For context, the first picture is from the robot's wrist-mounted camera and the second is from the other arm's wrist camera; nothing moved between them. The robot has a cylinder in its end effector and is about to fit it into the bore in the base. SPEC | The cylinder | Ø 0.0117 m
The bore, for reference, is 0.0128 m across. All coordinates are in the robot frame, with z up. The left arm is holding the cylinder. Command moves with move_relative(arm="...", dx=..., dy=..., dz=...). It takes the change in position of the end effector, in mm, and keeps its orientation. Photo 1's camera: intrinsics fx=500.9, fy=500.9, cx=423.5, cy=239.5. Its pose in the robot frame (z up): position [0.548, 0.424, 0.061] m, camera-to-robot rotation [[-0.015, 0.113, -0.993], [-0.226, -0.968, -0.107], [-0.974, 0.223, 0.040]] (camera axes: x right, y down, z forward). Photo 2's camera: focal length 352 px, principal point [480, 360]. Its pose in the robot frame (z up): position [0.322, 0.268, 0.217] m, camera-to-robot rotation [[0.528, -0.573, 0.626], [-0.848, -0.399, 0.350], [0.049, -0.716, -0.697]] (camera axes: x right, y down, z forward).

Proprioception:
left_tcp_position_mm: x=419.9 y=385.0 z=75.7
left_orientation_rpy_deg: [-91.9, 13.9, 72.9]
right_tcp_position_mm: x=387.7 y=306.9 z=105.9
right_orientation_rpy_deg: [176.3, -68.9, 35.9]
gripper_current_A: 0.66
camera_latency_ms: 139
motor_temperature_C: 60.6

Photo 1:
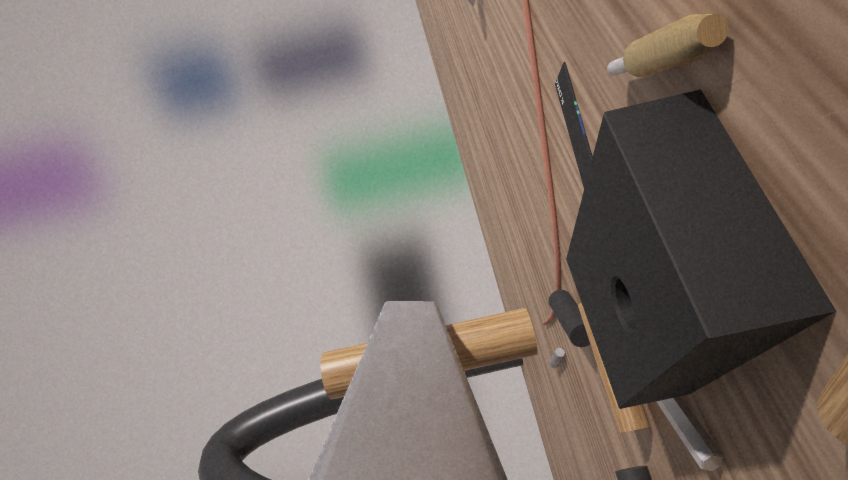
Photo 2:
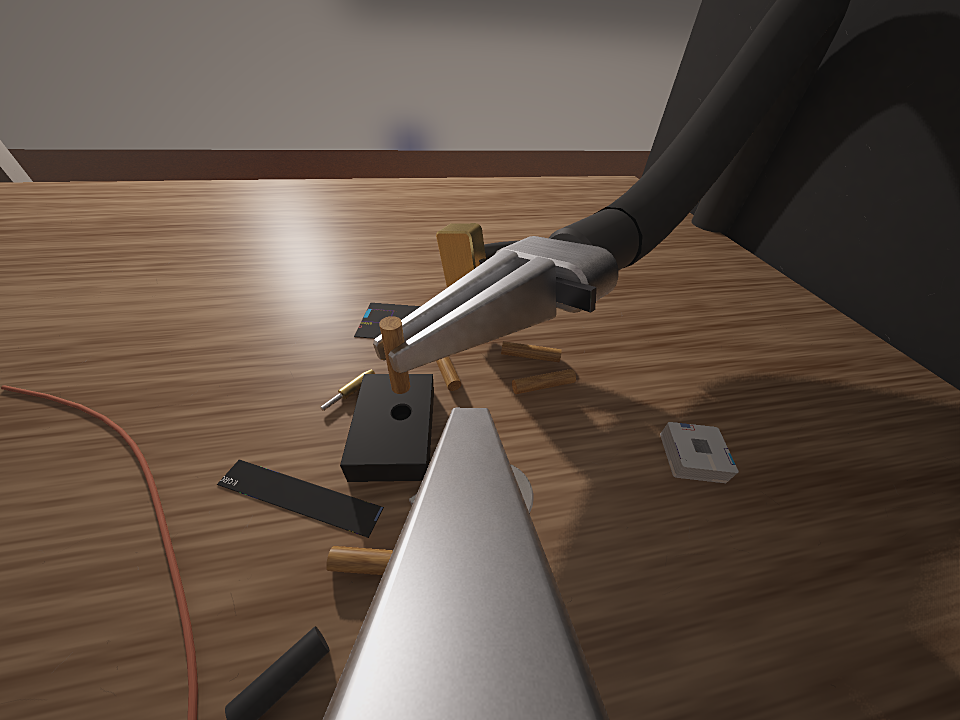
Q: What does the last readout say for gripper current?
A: 0.66 A

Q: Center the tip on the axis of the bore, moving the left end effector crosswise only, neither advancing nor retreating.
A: move_relative(arm="left", dx=-2.4, dy=0.9, dz=0.0)

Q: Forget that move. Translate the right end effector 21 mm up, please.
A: move_relative(arm="right", dx=0.0, dy=0.0, dz=21.0)
